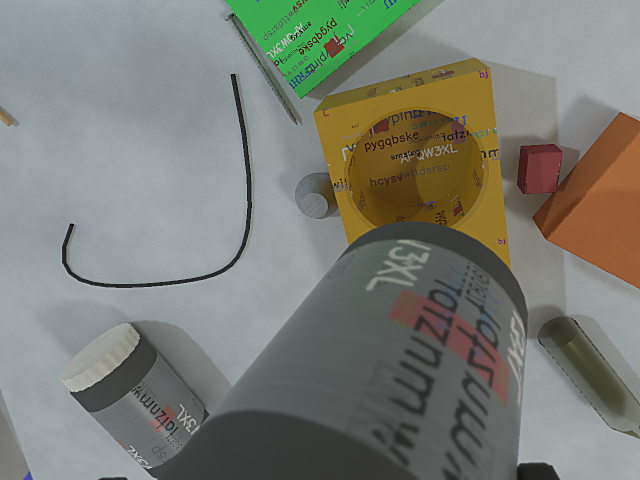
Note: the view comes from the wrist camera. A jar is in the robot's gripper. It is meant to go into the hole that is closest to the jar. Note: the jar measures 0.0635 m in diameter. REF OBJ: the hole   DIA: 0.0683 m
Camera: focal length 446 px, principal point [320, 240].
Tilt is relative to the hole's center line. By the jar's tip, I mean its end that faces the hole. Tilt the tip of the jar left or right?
Left
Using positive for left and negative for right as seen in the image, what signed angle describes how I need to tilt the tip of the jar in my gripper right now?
16°
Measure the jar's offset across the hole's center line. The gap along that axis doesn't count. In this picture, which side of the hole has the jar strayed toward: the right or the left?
It has strayed toward the left.
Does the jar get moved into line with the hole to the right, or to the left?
right
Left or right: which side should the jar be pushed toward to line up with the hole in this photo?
right
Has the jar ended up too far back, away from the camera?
Yes
